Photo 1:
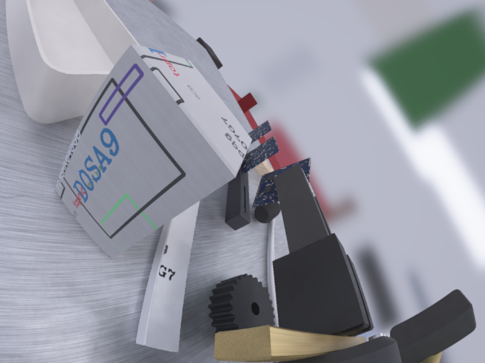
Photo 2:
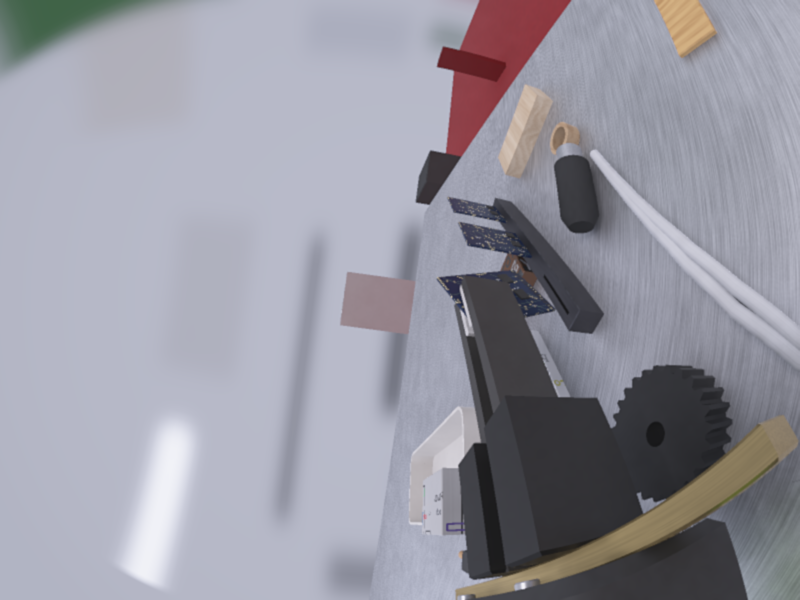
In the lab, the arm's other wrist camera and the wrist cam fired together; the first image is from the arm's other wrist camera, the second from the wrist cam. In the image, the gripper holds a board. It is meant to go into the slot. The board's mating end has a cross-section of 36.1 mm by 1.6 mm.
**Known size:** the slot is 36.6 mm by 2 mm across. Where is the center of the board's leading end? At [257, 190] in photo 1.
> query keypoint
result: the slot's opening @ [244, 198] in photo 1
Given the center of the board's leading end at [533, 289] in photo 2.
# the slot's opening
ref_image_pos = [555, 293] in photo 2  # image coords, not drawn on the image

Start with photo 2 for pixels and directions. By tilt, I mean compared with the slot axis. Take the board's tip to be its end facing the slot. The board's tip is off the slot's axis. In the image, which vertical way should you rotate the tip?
Down

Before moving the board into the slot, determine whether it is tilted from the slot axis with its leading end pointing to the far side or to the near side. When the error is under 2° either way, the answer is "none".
Far side

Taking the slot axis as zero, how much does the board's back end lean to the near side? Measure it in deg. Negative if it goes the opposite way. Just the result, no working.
18

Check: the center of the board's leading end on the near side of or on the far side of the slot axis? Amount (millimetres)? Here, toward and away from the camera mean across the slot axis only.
0.0 mm
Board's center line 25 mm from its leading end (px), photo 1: [281, 183]
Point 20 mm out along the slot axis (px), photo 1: [263, 187]
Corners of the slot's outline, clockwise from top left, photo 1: [244, 185], [245, 186], [246, 213], [244, 211]
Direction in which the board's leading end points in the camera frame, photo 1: [-0.71, 0.27, 0.65]
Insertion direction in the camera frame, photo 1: [-0.79, 0.50, 0.36]
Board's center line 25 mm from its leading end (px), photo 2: [498, 294]
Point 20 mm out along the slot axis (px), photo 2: [524, 287]
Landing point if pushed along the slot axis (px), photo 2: [555, 293]
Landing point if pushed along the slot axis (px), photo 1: [244, 198]
